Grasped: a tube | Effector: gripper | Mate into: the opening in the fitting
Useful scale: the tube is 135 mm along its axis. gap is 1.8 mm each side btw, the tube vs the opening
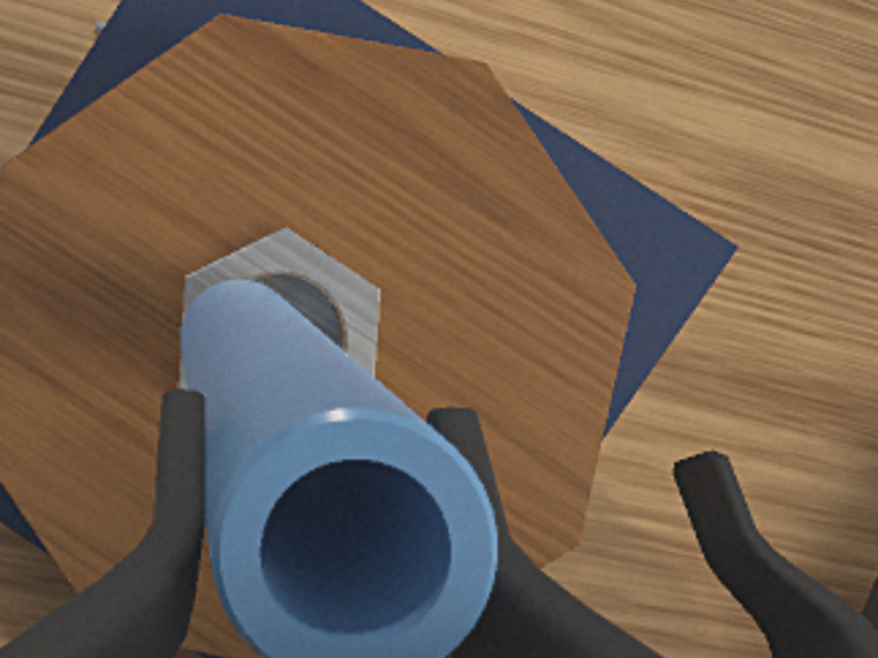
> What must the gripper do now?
Swing the tube's tail end 3.5° left, pivoting on its tip. Shift the tube 0.86 cm right and 0.16 cm down in the image. Then push it straight in.
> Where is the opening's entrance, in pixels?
[278, 339]
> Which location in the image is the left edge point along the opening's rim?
[214, 339]
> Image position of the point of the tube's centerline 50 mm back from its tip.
[261, 379]
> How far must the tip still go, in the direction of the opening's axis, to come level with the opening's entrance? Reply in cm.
Hard to tell when looking along the axis: probably 0.00 to 1.80 cm. A look from the side would settle it.
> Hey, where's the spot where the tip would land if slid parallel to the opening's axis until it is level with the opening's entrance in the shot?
[238, 332]
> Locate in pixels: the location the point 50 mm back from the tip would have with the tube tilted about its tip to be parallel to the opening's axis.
[242, 377]
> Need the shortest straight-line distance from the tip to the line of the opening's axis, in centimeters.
0.88 cm
